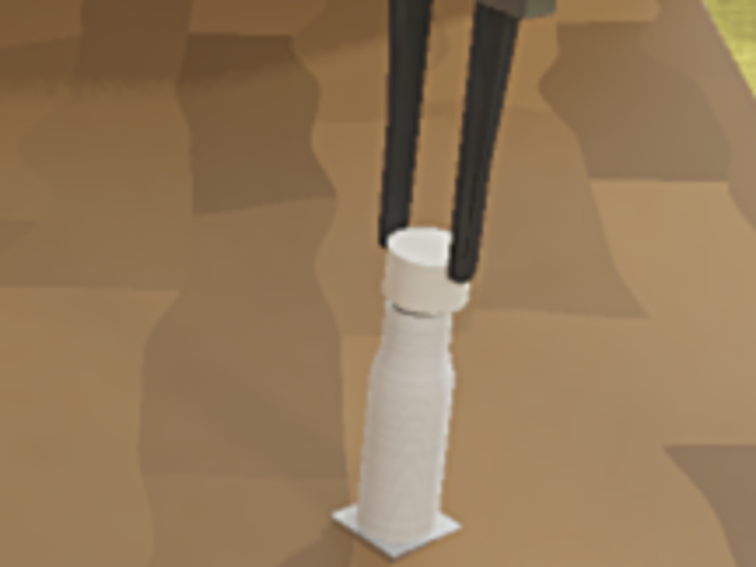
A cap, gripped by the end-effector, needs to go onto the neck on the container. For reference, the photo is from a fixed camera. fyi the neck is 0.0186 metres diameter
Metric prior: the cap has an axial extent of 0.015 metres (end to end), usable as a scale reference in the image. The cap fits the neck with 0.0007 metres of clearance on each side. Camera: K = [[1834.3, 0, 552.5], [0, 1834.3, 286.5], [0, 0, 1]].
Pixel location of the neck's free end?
[419, 302]
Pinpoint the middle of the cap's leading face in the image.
[424, 295]
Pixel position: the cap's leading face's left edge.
[382, 289]
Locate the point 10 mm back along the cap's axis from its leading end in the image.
[429, 262]
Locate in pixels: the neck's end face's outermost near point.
[417, 316]
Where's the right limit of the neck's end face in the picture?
[452, 306]
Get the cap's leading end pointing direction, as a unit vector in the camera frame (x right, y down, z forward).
[-0.16, 0.89, 0.44]
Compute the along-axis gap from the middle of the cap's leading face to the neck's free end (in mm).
3.5 mm
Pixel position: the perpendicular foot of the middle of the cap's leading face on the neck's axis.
[420, 291]
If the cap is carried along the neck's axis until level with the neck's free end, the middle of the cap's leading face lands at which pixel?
[423, 306]
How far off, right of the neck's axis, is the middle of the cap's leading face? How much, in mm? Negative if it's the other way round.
+1.2
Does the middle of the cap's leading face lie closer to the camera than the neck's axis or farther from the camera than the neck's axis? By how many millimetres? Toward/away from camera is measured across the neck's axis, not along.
Unclear from this view: somewhere between 4.0 mm closer and 6.0 mm farther. A closer look or another angle would help.
